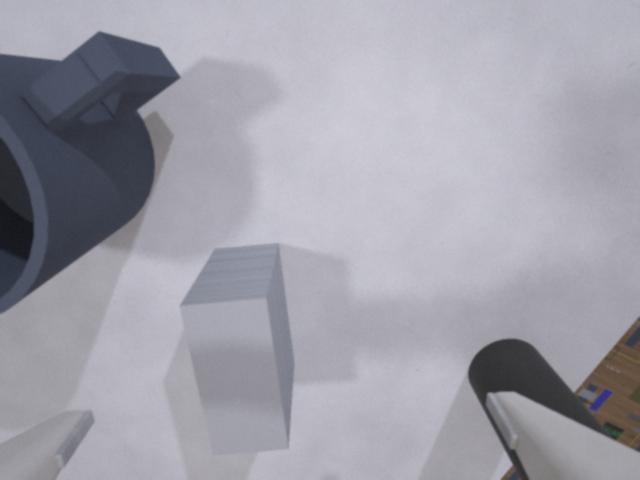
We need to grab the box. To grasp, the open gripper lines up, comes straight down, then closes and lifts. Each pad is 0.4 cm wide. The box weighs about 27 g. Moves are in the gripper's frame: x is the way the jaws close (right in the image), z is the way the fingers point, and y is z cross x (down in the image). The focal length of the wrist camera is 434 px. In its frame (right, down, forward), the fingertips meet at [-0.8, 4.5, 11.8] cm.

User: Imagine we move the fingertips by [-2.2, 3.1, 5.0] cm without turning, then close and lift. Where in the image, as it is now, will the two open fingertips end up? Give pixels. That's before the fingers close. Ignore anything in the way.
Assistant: [115, 391] and [380, 380]

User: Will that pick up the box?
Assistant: Yes

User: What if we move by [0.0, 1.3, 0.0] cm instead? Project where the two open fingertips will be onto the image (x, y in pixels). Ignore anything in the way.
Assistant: [104, 453] and [482, 436]

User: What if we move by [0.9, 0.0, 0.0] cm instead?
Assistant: [125, 413] and [517, 396]

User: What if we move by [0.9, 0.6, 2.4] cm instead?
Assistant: [161, 377] and [485, 363]
